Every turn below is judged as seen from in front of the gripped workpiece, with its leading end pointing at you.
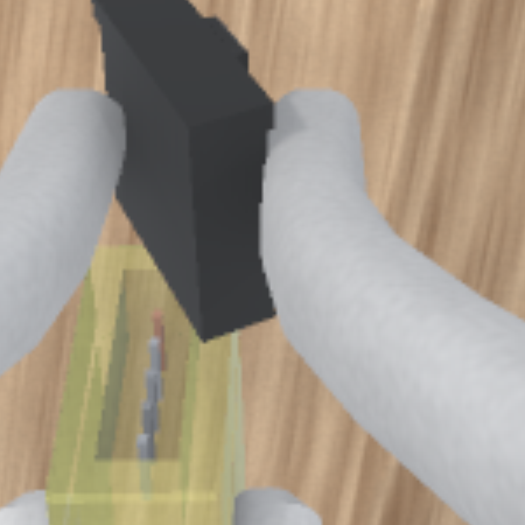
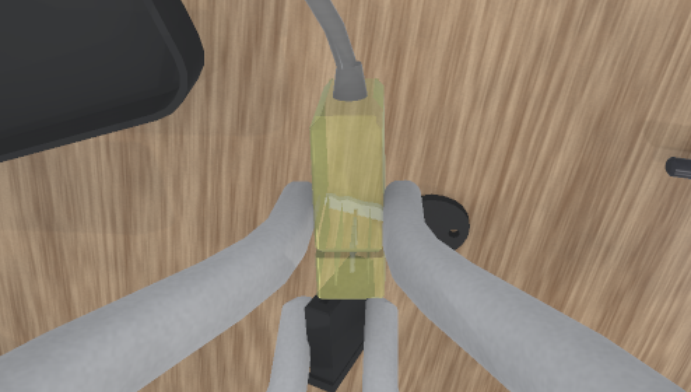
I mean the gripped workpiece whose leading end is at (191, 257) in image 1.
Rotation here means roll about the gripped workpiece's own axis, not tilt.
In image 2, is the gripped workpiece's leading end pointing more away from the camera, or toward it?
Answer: Toward

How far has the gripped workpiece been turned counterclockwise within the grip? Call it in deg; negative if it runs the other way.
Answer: -26

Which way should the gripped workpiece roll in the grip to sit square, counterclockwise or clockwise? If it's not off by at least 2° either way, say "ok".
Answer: Counterclockwise
